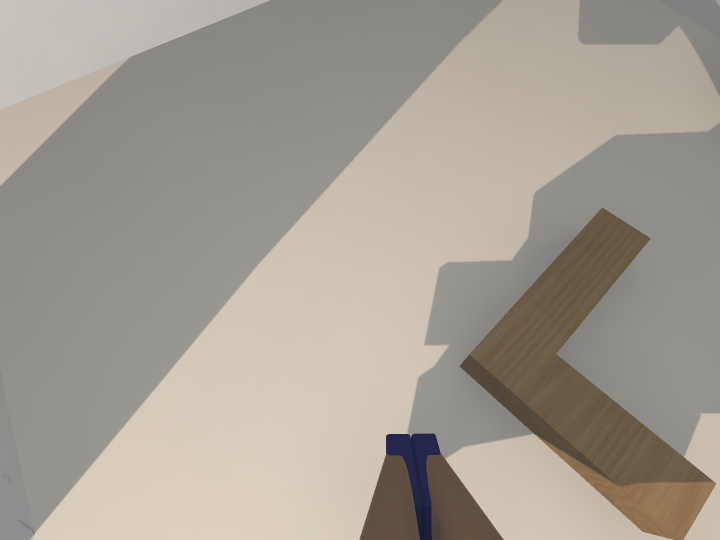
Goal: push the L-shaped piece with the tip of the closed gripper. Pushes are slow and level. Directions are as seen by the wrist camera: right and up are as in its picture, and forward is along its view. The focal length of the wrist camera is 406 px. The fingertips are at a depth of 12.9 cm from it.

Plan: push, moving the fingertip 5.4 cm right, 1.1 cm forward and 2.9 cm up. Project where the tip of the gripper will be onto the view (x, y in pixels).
(561, 362)

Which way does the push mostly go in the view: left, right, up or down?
right

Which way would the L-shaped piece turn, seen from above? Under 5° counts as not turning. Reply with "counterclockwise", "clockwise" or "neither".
neither

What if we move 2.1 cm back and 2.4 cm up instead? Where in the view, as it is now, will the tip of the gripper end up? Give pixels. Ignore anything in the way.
(420, 408)
